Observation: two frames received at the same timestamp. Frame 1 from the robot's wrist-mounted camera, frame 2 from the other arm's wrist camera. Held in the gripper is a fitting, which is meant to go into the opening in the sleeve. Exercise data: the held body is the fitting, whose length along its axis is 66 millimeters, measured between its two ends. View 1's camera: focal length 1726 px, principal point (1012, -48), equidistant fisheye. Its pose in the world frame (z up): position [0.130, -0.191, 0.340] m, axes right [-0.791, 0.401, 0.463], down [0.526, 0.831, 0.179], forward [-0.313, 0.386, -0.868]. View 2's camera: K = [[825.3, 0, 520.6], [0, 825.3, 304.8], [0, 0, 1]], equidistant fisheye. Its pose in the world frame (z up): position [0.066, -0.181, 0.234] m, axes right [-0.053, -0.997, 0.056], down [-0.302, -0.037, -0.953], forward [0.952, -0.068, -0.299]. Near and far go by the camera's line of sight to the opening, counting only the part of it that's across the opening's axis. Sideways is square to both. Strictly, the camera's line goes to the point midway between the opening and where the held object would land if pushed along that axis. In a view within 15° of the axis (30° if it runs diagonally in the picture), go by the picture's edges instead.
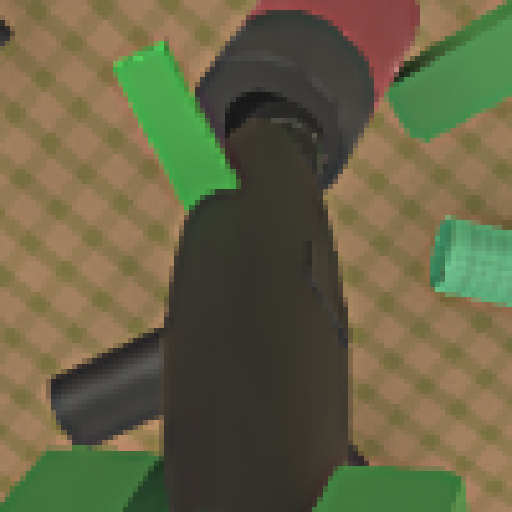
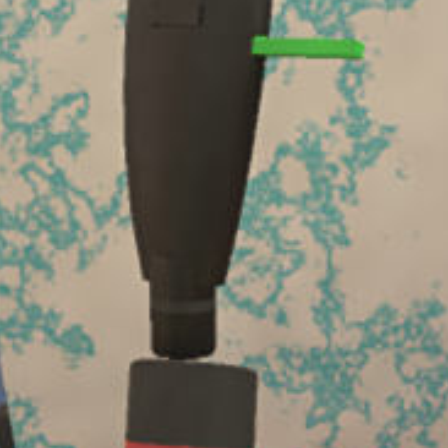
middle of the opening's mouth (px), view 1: (267, 132)
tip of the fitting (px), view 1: (281, 141)
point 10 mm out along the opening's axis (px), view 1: (227, 195)
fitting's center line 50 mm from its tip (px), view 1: (254, 429)
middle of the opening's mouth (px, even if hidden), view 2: (194, 365)
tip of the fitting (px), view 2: (183, 351)
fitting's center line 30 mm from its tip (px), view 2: (192, 61)
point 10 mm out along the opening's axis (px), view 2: (201, 273)
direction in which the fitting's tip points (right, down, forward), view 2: [-0.08, 0.98, 0.19]
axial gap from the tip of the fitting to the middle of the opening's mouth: 0.0013 m
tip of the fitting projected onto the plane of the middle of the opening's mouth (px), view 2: (182, 364)
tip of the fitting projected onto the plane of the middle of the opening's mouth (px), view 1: (286, 133)
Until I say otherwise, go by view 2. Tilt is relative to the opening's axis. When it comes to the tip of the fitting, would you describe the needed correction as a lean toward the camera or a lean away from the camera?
Toward
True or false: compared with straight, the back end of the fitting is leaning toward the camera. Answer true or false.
true
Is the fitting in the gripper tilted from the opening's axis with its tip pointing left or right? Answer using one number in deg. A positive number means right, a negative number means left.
5
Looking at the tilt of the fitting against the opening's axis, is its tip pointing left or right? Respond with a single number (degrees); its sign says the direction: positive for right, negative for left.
5
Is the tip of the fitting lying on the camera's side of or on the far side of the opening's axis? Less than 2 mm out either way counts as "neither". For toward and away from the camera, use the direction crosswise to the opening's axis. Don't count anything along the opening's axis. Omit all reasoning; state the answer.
neither
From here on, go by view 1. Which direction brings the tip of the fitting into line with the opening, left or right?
left
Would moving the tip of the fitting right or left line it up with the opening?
left
